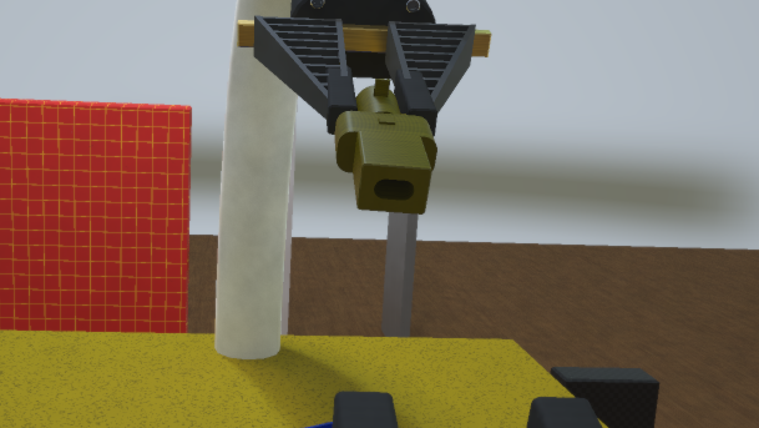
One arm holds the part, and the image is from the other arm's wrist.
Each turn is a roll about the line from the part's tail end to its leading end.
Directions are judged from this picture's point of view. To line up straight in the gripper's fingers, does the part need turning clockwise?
no
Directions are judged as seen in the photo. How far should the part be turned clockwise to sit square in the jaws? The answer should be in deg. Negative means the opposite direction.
-2
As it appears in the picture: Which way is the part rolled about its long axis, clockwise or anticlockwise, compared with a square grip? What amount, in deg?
clockwise, 2 deg
